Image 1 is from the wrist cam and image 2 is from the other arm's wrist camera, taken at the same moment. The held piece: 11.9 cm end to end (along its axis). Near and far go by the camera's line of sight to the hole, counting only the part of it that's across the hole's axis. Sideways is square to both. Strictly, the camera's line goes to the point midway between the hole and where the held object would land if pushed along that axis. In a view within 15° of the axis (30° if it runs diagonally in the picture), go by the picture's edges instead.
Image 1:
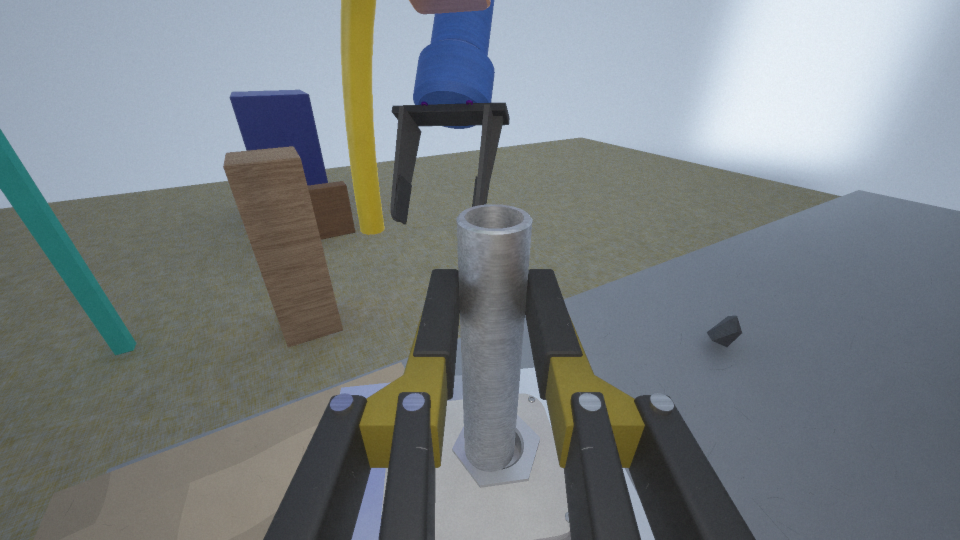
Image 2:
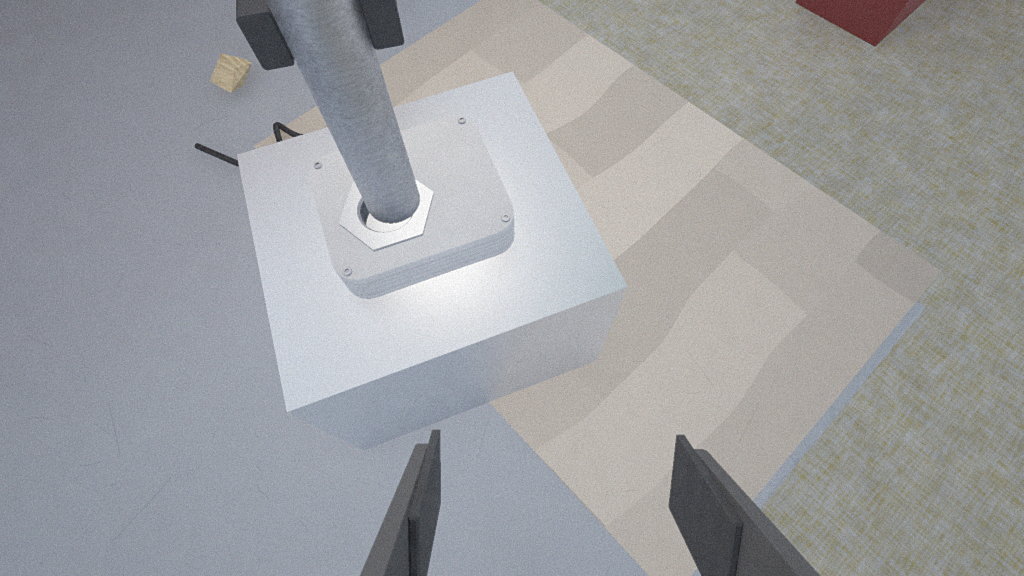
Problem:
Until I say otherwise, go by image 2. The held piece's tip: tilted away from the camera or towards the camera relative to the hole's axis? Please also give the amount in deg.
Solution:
0 deg

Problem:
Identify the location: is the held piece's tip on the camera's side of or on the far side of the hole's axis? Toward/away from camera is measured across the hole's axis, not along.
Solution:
far side

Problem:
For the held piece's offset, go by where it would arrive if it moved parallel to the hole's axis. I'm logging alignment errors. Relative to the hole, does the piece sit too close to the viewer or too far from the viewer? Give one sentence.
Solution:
It sits too far from the viewer.

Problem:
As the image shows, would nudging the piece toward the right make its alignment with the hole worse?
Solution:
Yes

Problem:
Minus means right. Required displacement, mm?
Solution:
4.1 mm
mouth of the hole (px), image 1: (496, 443)
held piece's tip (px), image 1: (489, 447)
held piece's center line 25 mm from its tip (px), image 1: (490, 412)
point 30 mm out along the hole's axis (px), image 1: (498, 401)
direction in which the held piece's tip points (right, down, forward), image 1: [0.00, 0.86, 0.50]
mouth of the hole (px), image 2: (386, 207)
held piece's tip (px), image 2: (393, 201)
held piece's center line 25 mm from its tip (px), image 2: (379, 165)
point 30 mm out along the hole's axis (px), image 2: (368, 163)
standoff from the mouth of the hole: 0.1 mm
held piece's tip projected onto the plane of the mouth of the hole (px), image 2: (393, 201)
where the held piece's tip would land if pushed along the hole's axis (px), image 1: (489, 447)

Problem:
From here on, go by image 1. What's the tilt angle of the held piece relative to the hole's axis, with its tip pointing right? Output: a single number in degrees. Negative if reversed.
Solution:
0
